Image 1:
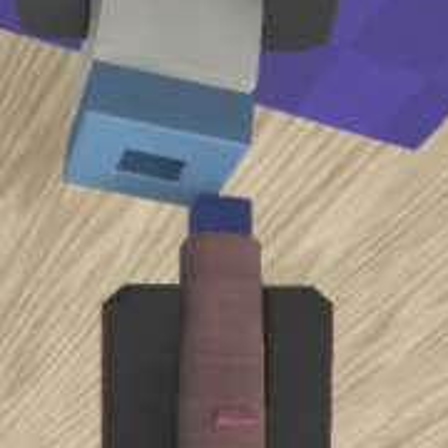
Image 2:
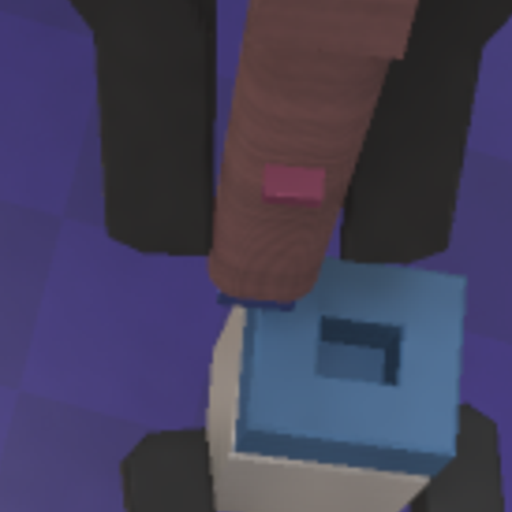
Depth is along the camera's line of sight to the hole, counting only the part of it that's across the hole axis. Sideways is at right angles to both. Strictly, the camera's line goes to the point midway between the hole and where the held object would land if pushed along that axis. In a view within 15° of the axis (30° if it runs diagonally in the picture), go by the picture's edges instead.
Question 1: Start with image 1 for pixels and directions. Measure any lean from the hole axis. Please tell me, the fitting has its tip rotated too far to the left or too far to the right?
Too far to the left.

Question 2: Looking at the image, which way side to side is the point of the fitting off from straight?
Left

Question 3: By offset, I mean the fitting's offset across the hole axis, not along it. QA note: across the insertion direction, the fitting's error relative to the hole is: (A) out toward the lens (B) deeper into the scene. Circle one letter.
B

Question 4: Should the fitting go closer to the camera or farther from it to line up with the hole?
Closer

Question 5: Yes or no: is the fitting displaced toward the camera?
No

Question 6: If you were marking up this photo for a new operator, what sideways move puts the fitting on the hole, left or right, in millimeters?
Left, 7.4 mm

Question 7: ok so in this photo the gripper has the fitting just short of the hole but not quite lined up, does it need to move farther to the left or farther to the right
farther to the left

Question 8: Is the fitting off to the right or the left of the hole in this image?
The right
